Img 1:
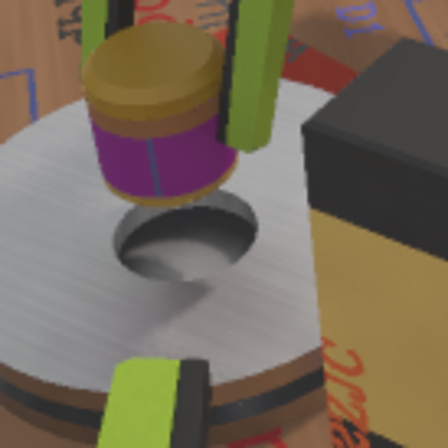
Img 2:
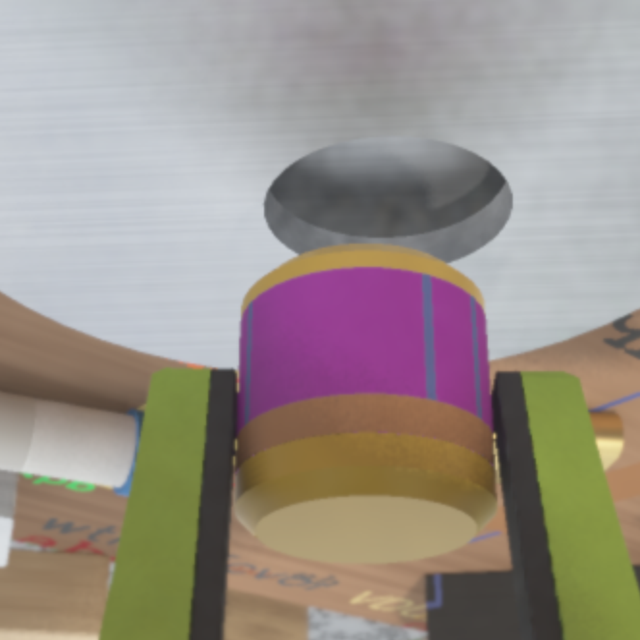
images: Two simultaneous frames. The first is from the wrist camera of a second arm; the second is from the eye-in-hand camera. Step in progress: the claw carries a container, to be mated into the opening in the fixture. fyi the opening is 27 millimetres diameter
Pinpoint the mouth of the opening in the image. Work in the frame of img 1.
(185, 232)
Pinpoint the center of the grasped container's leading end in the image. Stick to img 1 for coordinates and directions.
(171, 171)
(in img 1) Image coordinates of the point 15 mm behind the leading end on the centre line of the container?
(159, 102)
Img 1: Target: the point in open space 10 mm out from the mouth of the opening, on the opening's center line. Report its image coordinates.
(177, 189)
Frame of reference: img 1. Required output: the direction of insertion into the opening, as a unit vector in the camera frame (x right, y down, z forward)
[0.04, 0.69, 0.72]
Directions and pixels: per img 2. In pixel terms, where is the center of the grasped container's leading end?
(362, 296)
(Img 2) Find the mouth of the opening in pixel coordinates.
(387, 211)
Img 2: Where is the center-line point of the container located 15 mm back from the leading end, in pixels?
(364, 431)
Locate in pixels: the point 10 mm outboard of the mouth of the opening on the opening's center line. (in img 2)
(389, 292)
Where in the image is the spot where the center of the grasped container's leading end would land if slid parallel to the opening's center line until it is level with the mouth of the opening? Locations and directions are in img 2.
(361, 200)
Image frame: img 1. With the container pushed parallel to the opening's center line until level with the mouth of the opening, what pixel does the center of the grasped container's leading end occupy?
(180, 220)
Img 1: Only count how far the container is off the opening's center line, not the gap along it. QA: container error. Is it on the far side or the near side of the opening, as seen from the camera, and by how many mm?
Far side, 3.6 mm
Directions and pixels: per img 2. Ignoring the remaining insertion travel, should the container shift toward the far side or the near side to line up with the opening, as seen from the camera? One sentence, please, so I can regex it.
It should shift toward the far side.
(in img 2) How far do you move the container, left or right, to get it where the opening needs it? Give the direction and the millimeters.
2.8 mm right
